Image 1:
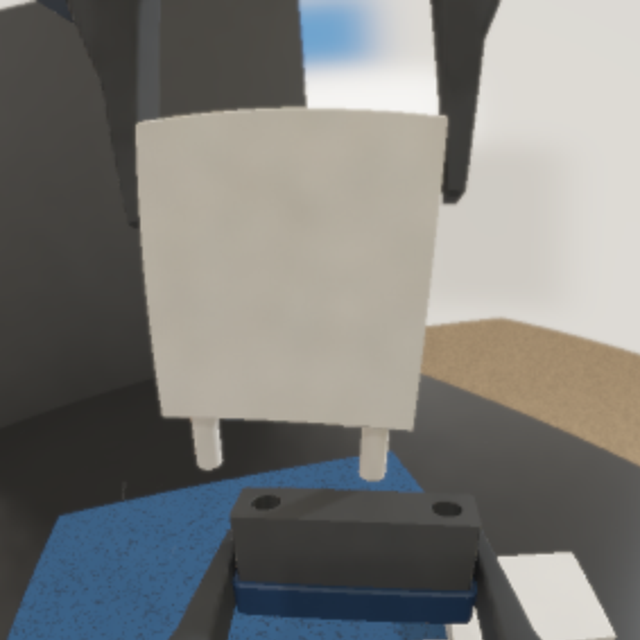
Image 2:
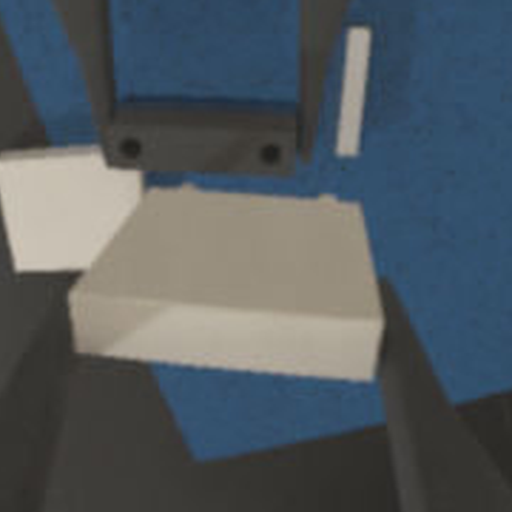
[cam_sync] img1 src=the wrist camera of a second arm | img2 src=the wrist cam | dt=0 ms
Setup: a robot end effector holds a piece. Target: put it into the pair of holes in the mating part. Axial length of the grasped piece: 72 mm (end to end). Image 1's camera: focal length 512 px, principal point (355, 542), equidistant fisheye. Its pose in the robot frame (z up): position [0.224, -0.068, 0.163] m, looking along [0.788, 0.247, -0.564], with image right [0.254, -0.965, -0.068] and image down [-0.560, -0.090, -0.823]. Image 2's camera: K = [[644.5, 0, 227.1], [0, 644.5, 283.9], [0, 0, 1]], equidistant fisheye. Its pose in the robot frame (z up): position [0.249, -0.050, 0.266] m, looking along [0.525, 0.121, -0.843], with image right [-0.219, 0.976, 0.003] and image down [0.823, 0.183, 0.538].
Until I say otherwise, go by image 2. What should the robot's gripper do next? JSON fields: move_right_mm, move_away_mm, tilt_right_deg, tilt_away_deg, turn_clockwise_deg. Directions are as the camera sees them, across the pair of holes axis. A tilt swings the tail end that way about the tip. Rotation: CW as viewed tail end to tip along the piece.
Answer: {"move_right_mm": -16.5, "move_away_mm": -9.7, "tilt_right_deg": 4, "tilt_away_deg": 6, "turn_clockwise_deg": 0}
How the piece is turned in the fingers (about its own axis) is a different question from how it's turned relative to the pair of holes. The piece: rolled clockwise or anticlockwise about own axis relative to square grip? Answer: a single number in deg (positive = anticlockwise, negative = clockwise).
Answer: -1
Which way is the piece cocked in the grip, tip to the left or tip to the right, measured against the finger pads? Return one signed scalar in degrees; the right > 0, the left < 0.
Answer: 6
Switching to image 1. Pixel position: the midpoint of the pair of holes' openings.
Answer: (355, 504)
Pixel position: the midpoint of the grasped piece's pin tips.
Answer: (289, 469)
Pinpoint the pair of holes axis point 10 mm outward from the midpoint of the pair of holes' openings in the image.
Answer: (355, 458)
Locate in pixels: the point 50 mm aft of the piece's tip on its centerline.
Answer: (287, 231)
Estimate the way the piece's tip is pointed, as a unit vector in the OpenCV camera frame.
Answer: [-0.05, 0.75, 0.66]
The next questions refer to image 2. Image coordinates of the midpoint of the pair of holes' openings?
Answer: (200, 150)
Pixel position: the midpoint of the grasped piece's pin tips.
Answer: (257, 198)
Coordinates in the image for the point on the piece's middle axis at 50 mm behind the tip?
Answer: (236, 280)
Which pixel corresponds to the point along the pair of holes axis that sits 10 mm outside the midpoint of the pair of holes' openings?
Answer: (195, 165)
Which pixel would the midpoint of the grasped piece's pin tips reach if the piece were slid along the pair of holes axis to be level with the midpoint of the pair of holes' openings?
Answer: (257, 195)
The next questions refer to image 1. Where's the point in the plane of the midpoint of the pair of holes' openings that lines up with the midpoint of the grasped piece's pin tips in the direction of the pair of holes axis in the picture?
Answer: (289, 475)
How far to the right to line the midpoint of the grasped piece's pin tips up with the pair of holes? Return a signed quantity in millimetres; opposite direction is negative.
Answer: 13.4
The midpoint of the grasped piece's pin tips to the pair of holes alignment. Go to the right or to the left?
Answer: right
